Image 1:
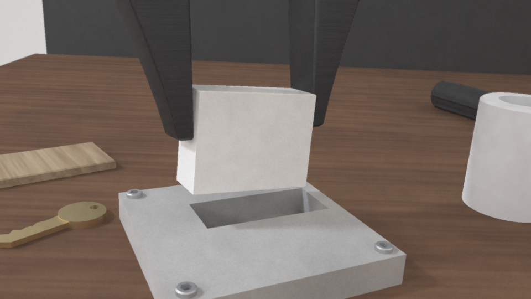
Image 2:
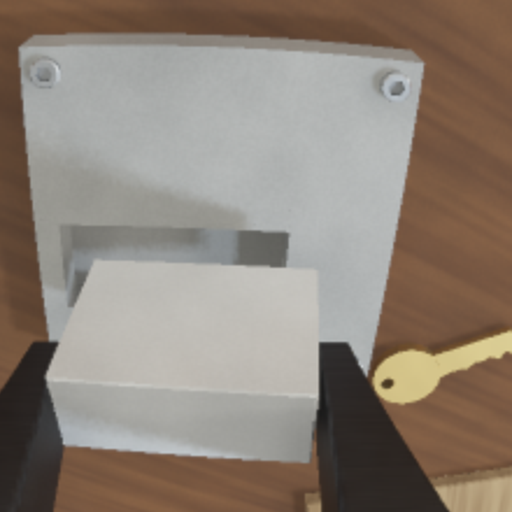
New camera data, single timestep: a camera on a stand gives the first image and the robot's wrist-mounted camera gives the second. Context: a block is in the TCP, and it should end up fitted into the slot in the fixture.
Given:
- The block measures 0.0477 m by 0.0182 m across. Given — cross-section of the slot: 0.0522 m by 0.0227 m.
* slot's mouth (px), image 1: (259, 206)
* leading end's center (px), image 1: (242, 184)
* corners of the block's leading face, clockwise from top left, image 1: (177, 181), (282, 175), (304, 187), (193, 195)
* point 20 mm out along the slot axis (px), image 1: (261, 160)
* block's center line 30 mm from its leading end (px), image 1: (248, 108)
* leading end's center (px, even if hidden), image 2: (205, 297)
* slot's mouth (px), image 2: (173, 270)
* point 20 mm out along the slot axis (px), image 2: (165, 320)
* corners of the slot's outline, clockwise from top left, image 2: (59, 224), (289, 232), (281, 314), (67, 307)
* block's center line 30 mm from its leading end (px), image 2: (186, 394)
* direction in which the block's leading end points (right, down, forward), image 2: [0.09, -0.65, 0.76]
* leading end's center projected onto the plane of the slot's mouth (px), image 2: (207, 271)
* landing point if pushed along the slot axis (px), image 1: (241, 209)
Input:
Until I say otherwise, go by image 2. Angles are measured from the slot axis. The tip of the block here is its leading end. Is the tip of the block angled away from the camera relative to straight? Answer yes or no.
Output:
no
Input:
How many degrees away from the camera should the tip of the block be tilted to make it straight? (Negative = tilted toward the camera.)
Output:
4°
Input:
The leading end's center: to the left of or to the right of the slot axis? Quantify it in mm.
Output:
right, 7.9 mm
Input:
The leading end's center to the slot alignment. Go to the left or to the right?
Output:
left
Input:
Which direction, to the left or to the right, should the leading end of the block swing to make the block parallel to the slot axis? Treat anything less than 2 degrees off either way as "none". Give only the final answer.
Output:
left
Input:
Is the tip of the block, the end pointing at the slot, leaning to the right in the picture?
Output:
Yes
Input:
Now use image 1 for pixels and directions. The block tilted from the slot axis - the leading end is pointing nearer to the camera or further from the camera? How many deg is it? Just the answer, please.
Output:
nearer, 6 degrees
